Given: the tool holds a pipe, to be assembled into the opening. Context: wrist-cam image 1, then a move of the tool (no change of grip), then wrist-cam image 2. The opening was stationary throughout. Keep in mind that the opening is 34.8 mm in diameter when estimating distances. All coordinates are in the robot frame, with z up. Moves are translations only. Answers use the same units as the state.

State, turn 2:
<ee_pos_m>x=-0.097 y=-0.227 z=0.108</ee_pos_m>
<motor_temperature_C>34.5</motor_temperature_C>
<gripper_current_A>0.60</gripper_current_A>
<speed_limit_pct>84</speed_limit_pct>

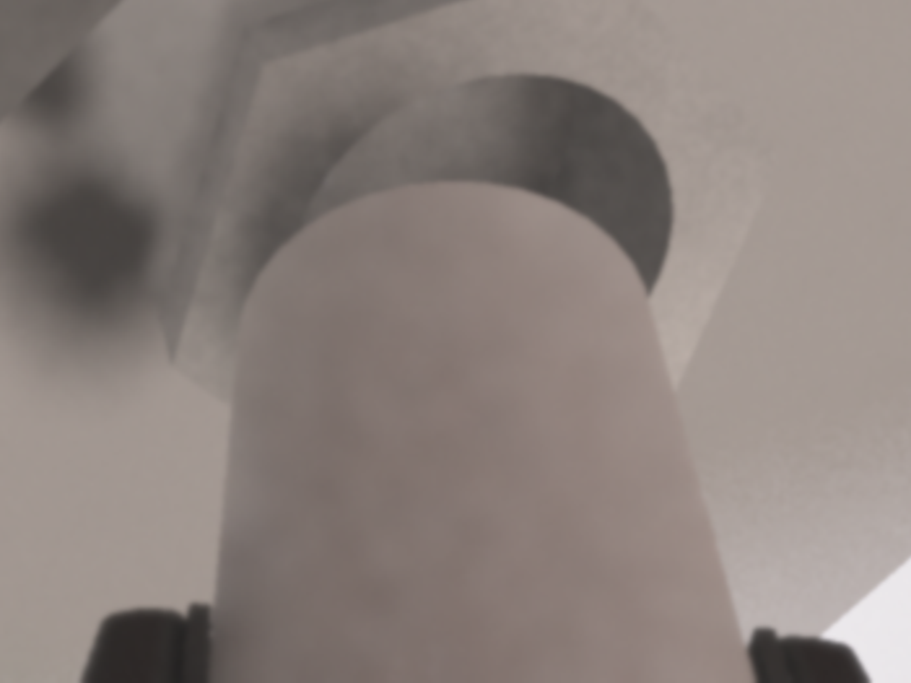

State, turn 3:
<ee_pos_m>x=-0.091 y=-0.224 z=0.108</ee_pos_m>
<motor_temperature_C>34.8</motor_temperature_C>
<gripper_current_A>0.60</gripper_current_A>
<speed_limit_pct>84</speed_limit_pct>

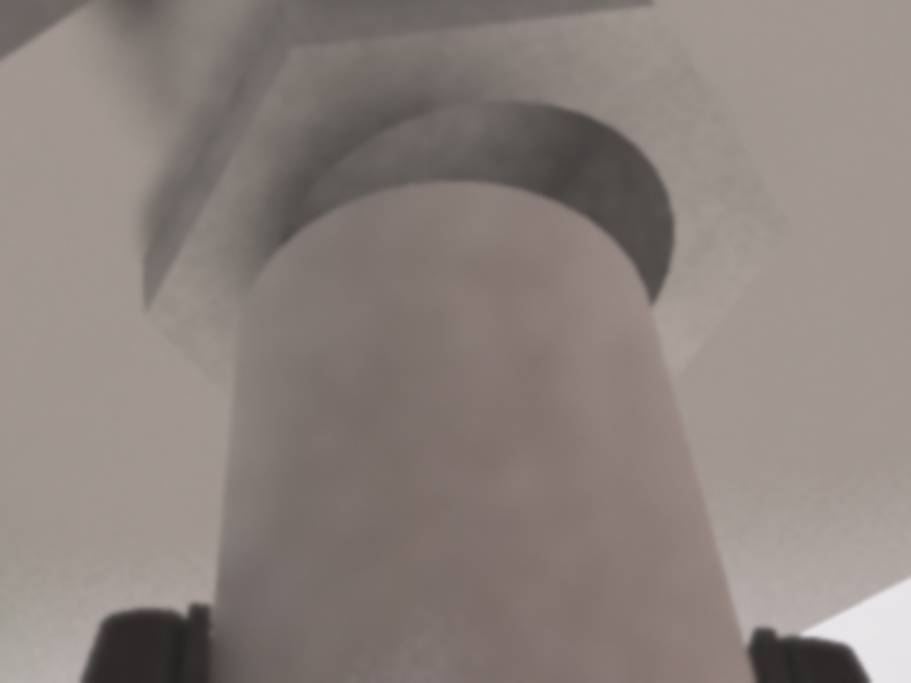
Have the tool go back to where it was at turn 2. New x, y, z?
x=-0.097 y=-0.227 z=0.108
